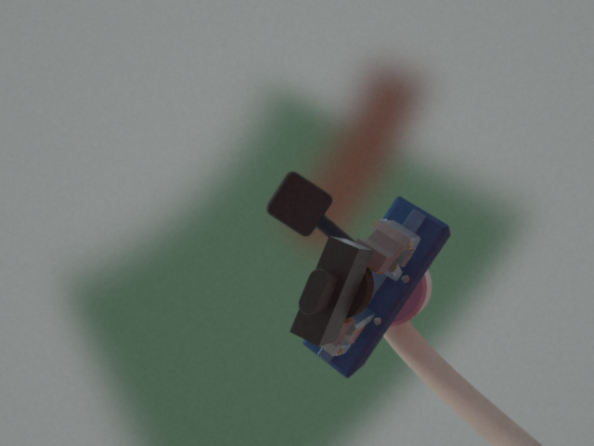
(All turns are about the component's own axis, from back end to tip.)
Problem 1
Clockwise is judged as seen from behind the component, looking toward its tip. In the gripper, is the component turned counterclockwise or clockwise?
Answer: Clockwise

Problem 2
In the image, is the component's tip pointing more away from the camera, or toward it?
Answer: Toward

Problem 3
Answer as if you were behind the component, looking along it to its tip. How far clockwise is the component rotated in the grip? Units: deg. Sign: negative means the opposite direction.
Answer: 11
